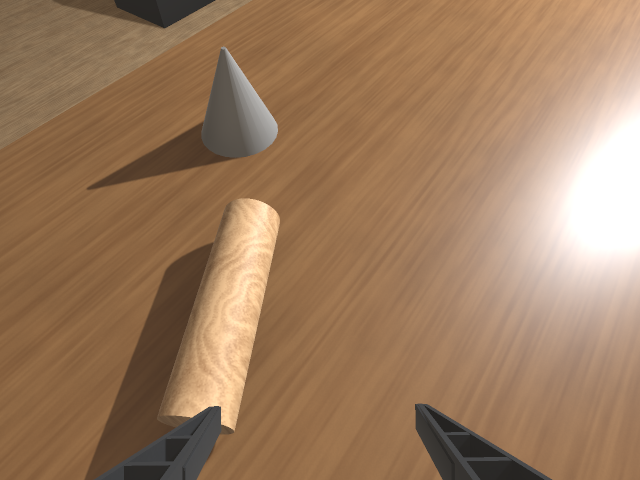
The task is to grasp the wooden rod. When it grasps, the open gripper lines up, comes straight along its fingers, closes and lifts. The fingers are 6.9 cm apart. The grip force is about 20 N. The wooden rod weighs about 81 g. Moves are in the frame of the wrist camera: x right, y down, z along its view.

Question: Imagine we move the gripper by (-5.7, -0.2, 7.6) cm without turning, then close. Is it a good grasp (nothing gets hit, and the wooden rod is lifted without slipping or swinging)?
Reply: Yes.

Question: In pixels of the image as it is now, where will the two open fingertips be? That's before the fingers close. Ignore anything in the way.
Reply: (149, 354) and (277, 353)

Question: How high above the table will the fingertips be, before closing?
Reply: 1.3 cm
